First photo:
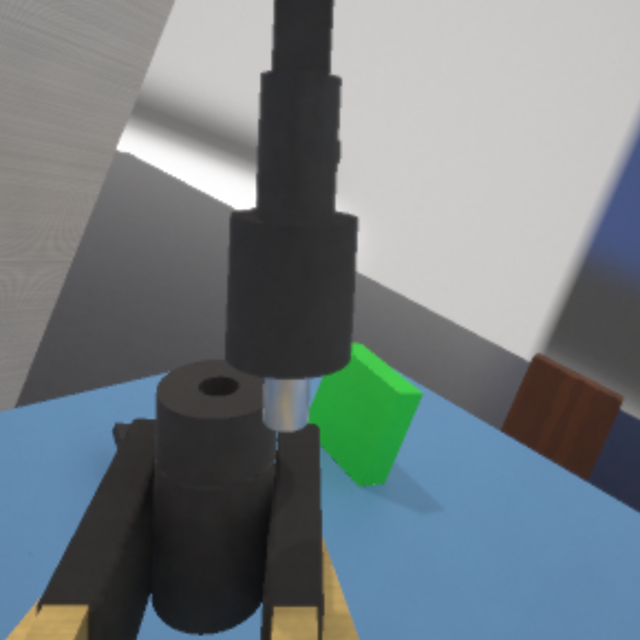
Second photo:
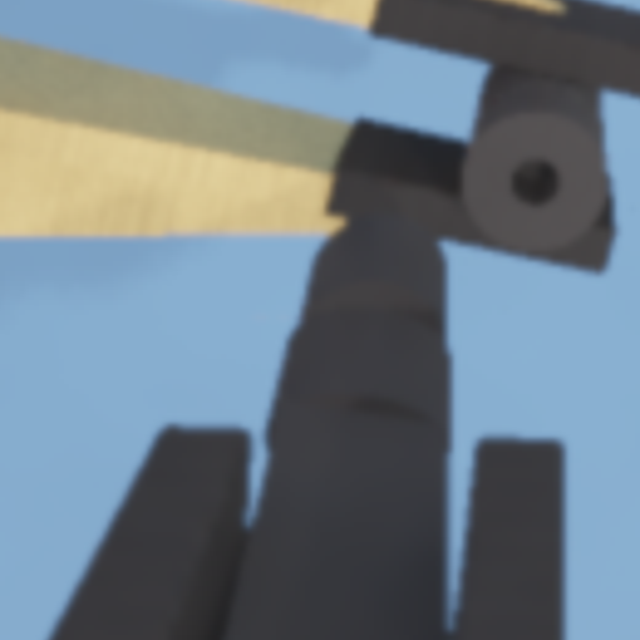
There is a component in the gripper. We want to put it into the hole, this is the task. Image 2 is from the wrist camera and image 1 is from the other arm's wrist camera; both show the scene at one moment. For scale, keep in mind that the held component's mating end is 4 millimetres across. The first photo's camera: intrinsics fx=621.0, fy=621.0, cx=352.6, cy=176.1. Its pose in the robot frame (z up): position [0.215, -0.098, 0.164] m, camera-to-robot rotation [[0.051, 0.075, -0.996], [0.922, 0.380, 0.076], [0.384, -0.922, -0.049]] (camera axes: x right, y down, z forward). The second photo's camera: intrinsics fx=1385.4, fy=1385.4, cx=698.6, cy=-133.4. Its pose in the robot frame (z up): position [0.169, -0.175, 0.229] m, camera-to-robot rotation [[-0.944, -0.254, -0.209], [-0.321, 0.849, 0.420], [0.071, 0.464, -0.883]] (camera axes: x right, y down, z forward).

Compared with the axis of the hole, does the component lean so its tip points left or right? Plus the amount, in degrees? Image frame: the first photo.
0°

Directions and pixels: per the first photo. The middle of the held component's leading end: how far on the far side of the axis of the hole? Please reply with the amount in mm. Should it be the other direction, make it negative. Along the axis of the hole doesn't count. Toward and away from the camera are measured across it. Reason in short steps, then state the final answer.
The first photo: tip at [285, 421], hole at [219, 386]
The second photo: tip at [383, 246], hole at [535, 182]
Let g be the gap along the axis, d the offset away from the first photo's camera, and s the offset to the right in the first photo
s ≈ 6.4 mm
In the first photo it looks -3.0 mm out along the axis: 0.89 g + 0.46 d - 0.02 s = -3.0
In the second photo it looks -12.3 mm across the axis (right is positive): 0.99 d - 0.12 s = -12.3
Solving: g = 2.8 mm, d = -11.6 mm
=> -11.6

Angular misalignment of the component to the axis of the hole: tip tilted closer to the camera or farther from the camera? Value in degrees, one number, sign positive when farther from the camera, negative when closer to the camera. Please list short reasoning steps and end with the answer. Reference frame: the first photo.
If it were straight, the component would be seen about 60° from end-on
It's seen about 64° from end-on
Its rear end leans 64 - 60 = 4° farther from the camera, so its tip points closer to the camera
=> -4

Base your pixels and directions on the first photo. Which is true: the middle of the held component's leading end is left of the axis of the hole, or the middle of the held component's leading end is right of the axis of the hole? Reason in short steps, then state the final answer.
Tip at [285, 421], hole at [219, 386]
Gap along the axis ≈ 2.8 mm
Pushed straight in, it lands at [283, 450]
Its miss has a component of 67.5 px right
Scale that way ≈ 10.47 px/mm
Offset = 67.5 / 10.47 = 6.4 mm
=> Right
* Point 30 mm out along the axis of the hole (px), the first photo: [231, 99]
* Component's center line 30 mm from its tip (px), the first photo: [301, 76]
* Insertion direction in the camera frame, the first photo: [-0.07, 0.99, 0.15]
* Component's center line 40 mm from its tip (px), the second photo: [346, 545]
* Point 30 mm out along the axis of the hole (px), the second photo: [524, 353]
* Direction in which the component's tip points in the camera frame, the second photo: [-0.17, -0.15, 0.97]
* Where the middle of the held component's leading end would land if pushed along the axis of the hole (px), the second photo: [388, 232]
